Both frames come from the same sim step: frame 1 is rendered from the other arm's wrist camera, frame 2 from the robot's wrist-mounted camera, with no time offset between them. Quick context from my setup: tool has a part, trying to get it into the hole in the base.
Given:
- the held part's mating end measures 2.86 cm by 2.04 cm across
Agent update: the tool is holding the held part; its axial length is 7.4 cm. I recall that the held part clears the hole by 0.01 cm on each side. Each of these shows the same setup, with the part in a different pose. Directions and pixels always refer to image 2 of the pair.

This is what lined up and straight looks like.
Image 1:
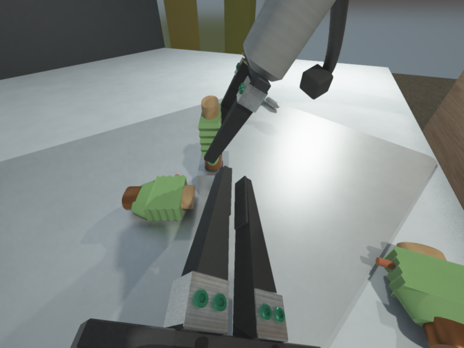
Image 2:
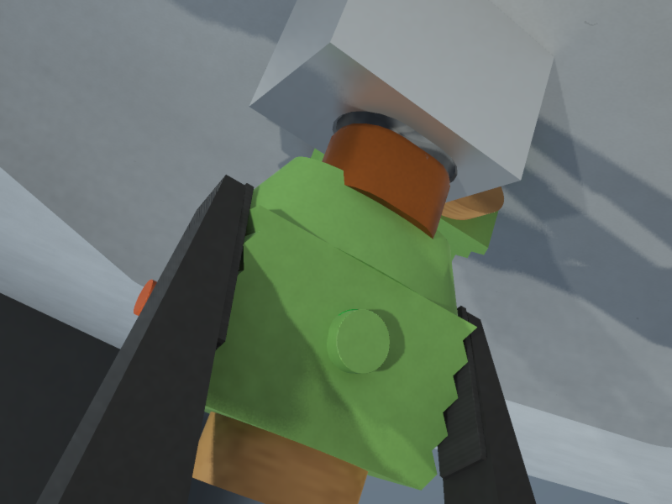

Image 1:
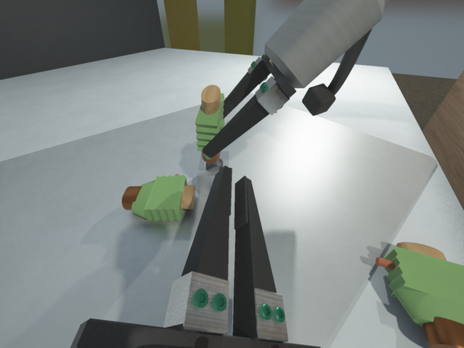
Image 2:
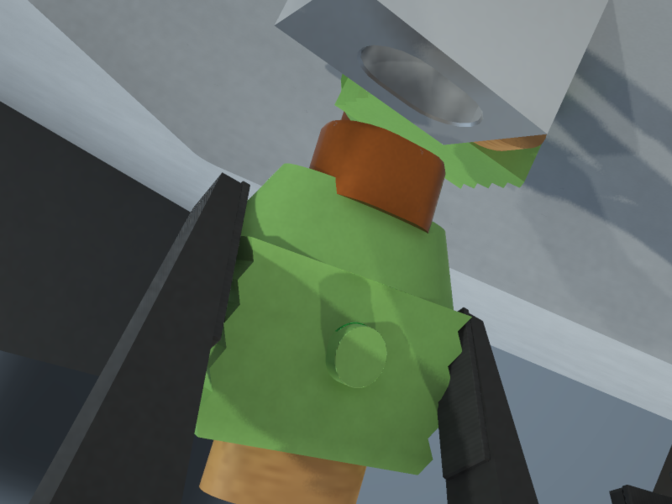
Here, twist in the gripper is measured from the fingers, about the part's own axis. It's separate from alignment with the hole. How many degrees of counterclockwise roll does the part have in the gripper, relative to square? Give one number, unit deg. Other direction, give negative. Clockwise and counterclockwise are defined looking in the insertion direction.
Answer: -5

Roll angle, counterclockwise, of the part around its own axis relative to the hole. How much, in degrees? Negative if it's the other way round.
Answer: -5

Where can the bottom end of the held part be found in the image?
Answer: [385, 147]

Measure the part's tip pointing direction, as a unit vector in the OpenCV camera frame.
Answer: [0.29, -0.95, 0.12]

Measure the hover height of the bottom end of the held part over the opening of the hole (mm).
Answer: 13.8 mm

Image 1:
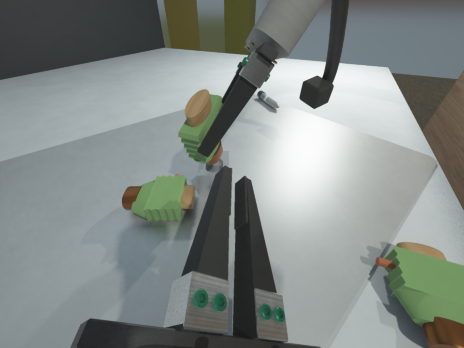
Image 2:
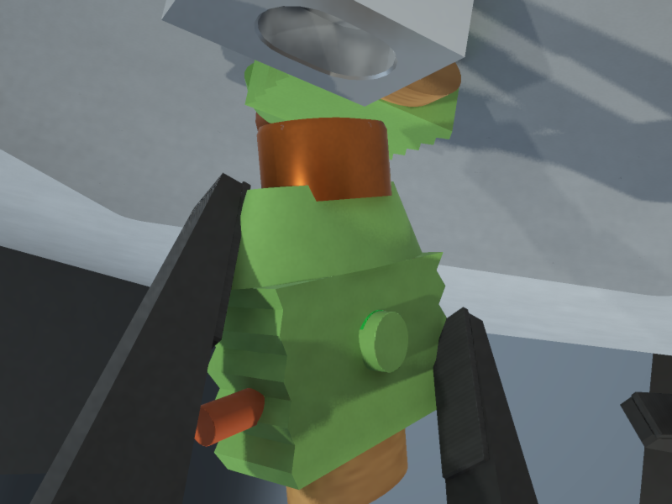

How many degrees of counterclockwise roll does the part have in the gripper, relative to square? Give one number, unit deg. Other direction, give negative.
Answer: -24

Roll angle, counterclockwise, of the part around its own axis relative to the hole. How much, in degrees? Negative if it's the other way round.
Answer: -21

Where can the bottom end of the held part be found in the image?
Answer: [322, 125]

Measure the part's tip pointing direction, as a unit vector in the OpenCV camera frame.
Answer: [-0.08, -0.99, -0.08]

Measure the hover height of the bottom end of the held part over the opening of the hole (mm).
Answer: 16.0 mm
